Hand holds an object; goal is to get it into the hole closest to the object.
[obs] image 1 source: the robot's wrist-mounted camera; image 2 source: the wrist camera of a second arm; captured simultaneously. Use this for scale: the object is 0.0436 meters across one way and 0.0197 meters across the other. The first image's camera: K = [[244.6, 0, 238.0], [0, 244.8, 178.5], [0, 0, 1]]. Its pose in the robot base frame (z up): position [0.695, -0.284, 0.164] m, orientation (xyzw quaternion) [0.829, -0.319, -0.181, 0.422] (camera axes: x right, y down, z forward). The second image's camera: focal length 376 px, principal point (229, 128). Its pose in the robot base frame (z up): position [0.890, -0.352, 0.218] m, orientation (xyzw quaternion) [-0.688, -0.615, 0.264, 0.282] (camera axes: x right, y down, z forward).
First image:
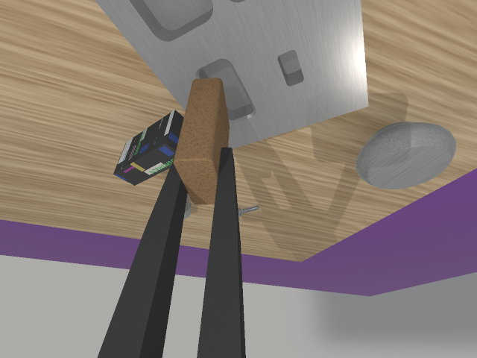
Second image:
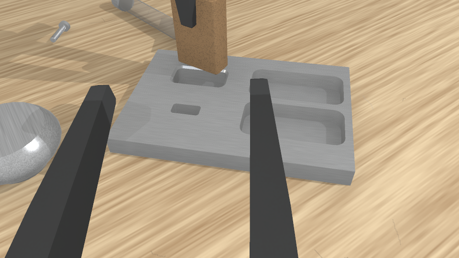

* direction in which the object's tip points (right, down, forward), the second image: [0.02, 0.71, 0.70]
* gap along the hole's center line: 6 mm
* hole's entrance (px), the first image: (227, 95)
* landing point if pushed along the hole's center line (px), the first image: (213, 100)
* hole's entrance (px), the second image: (199, 76)
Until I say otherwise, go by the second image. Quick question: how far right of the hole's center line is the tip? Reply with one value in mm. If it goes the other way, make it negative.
4
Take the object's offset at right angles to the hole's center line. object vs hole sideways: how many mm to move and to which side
4 mm, left
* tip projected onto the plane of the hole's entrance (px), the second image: (203, 68)
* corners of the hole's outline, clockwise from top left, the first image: (195, 73), (226, 59), (255, 113), (228, 123)
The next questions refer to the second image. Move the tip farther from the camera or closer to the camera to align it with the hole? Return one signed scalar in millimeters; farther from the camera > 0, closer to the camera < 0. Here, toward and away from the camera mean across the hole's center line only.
-11
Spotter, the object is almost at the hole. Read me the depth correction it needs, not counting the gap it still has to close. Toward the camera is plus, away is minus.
+11 mm
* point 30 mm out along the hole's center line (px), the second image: (196, 47)
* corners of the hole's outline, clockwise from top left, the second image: (178, 66), (227, 71), (222, 86), (170, 81)
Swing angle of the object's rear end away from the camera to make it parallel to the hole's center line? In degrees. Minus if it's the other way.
0
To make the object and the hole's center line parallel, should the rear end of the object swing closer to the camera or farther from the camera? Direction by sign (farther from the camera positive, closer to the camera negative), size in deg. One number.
0
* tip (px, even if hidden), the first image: (212, 105)
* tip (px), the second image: (202, 62)
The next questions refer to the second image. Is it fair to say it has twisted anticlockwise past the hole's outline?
No
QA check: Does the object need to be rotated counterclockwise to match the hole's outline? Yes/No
Yes
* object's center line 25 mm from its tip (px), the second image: (200, 38)
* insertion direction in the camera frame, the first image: [0.03, -0.82, 0.58]
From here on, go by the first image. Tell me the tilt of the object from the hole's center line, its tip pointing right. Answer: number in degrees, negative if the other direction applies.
0
